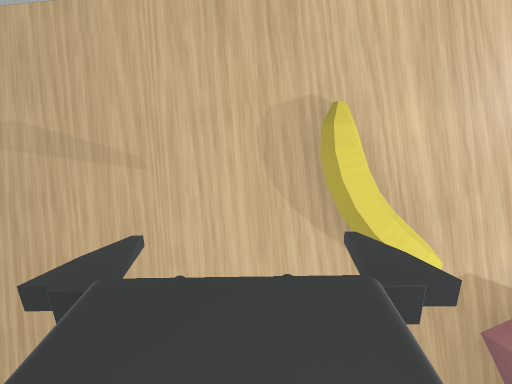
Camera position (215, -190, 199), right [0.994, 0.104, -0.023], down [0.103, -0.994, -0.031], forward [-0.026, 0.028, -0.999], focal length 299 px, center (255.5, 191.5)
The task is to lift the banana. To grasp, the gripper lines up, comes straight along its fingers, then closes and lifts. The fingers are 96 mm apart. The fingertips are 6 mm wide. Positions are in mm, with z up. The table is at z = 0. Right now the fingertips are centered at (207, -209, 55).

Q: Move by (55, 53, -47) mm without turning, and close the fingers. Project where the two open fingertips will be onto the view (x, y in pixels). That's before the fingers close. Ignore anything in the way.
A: (267, 157) and (419, 154)

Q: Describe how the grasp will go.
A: It's held firmly, and lifts cleanly.

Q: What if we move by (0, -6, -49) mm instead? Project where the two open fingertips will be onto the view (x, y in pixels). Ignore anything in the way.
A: (173, 239) and (322, 236)

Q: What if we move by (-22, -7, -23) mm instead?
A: (120, 243) and (292, 240)
